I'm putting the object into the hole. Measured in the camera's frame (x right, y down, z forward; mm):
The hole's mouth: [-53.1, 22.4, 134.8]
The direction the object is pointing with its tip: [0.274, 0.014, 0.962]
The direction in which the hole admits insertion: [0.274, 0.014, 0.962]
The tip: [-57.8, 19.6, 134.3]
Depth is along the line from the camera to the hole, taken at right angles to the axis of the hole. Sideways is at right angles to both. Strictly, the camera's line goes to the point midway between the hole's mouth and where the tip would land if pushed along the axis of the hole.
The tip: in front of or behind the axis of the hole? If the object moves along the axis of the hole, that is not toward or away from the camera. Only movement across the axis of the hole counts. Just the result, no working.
behind

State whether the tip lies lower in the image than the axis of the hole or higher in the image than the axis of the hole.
higher

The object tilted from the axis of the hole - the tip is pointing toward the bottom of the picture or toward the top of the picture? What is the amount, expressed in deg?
0.0°
